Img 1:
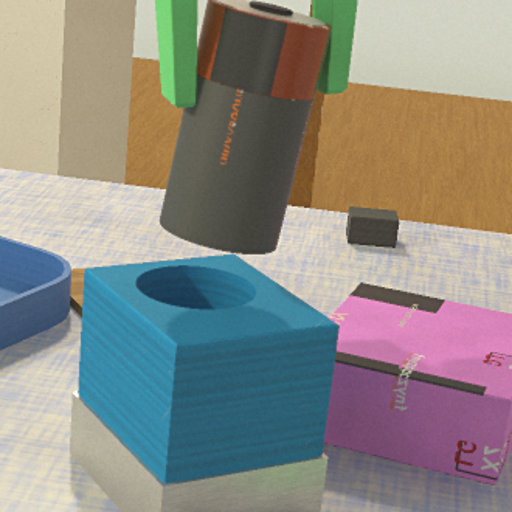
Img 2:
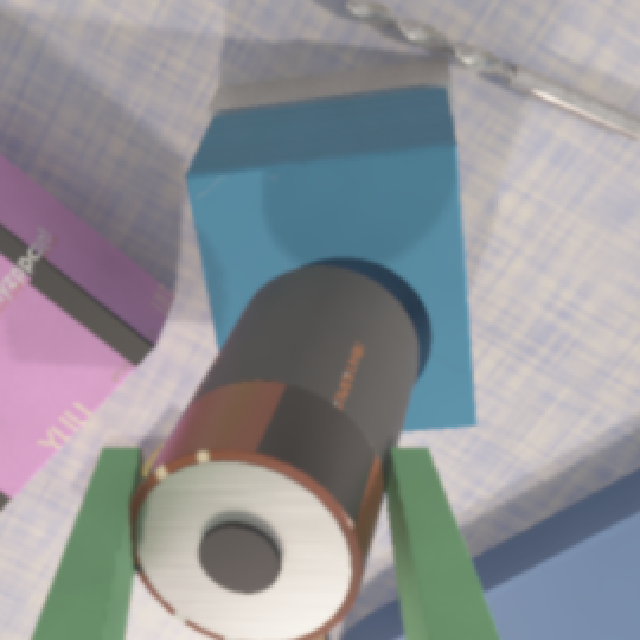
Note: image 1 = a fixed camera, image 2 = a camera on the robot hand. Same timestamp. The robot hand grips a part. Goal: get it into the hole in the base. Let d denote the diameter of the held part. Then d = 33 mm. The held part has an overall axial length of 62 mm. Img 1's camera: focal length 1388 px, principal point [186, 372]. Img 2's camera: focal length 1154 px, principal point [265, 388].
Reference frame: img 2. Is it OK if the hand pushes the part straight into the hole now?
Not yet. Swing the part's back end 8° to the right, pivoting on its leading end. Shift the part 2.8 mm to the right and 6.2 mm further from the camera. Then slide it straight in.
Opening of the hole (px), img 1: [196, 286]
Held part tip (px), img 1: [217, 234]
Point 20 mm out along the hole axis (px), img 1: [202, 218]
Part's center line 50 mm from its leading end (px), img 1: [260, 53]
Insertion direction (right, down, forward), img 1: [-0.08, 0.91, 0.41]
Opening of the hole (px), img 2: [343, 339]
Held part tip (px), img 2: [327, 350]
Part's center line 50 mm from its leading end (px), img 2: [260, 509]
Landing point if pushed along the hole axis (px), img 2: [330, 309]
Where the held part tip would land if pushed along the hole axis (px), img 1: [212, 294]

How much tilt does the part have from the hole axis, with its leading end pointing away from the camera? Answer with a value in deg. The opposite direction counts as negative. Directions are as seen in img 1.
-4

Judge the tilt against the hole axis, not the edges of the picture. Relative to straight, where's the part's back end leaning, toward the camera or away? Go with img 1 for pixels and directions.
It's leaning away from the camera.
